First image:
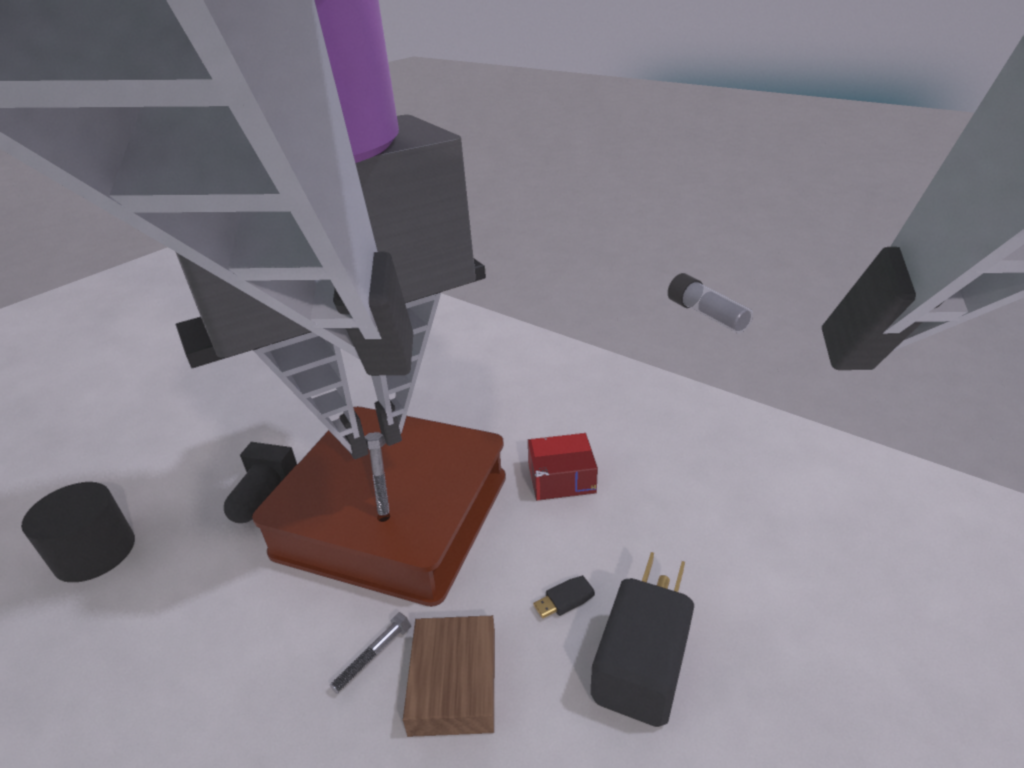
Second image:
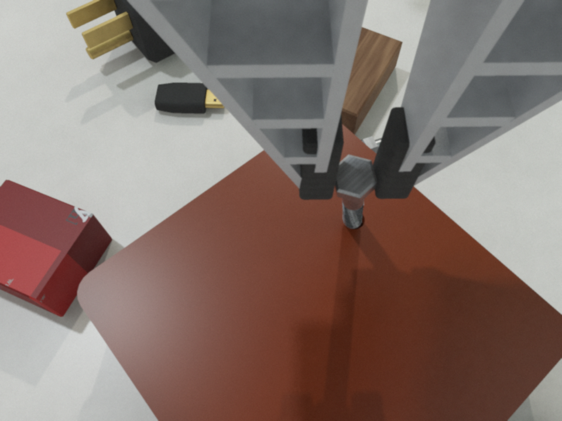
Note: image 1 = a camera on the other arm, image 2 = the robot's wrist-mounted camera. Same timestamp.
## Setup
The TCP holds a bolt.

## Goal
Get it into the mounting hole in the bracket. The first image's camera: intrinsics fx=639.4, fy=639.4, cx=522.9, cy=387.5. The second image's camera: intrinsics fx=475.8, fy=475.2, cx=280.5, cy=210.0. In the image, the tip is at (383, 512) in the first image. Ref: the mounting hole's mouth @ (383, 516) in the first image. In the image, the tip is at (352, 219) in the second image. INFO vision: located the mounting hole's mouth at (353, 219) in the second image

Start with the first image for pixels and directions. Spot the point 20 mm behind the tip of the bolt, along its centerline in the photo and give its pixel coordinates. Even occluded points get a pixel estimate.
(378, 471)

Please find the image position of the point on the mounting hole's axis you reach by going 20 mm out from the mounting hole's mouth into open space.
(376, 483)

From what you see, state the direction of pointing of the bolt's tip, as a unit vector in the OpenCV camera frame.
[0.04, 0.93, 0.36]

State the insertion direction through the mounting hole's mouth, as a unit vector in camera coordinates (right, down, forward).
[0.03, 0.81, 0.59]

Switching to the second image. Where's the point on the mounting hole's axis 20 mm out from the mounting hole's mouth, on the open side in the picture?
(364, 180)

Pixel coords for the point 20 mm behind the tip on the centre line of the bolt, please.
(353, 199)

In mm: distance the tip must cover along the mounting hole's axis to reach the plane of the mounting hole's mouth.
1.7 mm

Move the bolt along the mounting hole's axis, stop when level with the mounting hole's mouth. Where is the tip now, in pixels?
(351, 222)

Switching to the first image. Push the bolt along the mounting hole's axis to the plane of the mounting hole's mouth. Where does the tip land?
(384, 515)

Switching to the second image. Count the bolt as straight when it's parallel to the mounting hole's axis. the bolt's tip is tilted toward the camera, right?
no

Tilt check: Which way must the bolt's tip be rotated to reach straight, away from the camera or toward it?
The tip must be rotated 15° toward the camera.

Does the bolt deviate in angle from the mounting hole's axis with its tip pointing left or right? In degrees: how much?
3° right

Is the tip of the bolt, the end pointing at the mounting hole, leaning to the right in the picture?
Yes

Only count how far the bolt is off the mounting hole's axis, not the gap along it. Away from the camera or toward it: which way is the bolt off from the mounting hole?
toward

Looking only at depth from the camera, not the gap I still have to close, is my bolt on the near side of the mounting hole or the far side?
It's on the near side.
